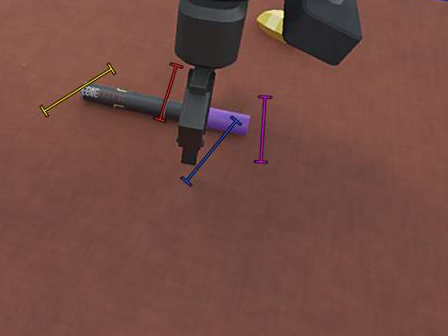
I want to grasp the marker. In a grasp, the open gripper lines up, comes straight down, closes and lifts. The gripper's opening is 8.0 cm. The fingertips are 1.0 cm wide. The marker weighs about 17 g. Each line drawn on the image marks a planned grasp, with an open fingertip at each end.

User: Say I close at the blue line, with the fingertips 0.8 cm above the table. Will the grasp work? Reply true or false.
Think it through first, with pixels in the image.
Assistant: Open fingertips: (186, 181) and (236, 120)
Way in: a finger hits the marker at (243, 115).
Answer: false
